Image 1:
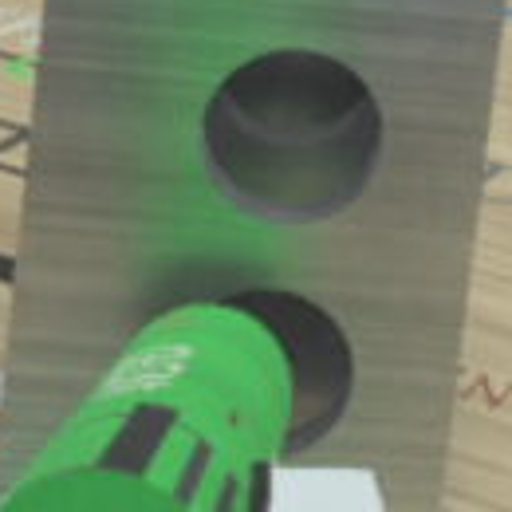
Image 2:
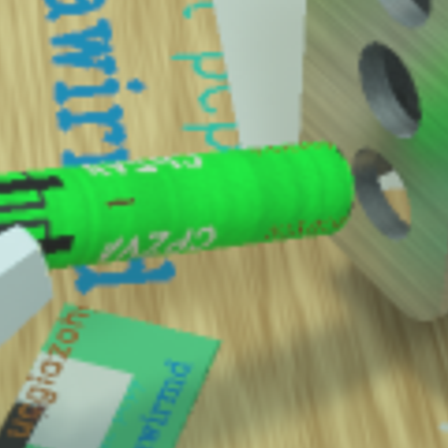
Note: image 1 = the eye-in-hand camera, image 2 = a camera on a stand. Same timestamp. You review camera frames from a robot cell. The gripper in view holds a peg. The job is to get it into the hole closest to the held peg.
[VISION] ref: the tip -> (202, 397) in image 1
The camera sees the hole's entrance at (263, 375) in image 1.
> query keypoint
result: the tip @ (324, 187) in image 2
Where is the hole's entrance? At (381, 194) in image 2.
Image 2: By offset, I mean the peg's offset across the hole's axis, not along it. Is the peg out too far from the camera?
Yes
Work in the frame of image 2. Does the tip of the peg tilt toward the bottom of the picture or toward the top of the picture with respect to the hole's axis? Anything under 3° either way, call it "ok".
Down
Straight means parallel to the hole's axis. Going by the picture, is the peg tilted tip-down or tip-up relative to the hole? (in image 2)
tip-down
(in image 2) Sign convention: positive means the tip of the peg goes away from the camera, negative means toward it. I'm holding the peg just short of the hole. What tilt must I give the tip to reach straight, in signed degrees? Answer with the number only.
-12
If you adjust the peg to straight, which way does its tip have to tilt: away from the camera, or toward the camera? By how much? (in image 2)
Toward the camera, 12 degrees
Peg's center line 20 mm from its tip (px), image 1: (181, 437)
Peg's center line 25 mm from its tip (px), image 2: (200, 201)
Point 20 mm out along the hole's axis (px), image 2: (282, 239)
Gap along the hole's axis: 7.9 mm
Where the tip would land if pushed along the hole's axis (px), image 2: (363, 170)
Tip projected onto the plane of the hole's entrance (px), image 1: (208, 355)
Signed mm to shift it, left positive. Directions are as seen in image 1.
-5.2 mm
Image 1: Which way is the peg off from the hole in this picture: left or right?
left
